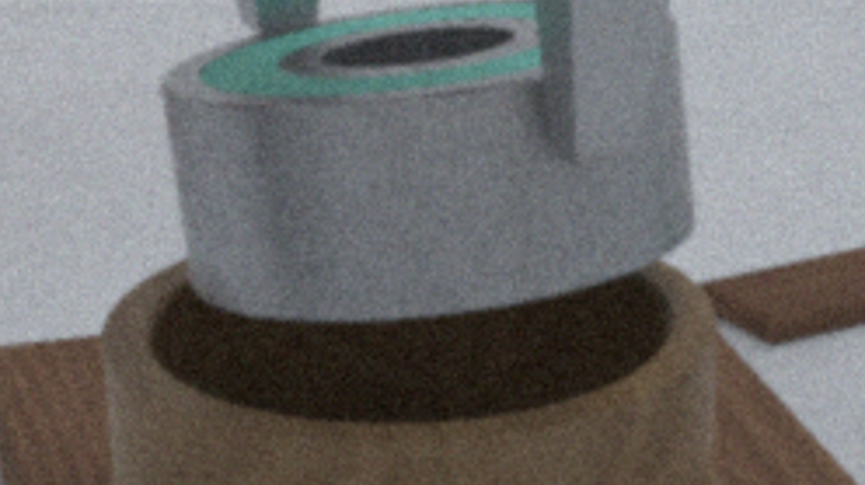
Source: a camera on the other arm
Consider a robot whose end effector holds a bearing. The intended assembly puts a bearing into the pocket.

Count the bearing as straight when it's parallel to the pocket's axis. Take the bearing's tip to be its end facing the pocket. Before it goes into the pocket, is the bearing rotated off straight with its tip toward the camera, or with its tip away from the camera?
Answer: It's rotated with its tip toward the camera.

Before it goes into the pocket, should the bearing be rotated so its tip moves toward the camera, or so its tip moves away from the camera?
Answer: It should be rotated so its tip moves away from the camera.

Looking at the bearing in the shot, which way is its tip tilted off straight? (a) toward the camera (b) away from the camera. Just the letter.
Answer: a

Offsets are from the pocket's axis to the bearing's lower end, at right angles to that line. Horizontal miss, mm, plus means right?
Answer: 3 mm

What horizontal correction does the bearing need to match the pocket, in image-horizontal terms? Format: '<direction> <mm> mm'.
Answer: left 3 mm

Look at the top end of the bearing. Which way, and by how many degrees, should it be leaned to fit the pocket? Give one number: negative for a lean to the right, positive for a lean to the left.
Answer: -5°

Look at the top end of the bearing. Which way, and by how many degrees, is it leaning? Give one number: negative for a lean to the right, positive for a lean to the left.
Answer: +5°

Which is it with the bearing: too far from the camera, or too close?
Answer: Too far from the camera, 5 mm.
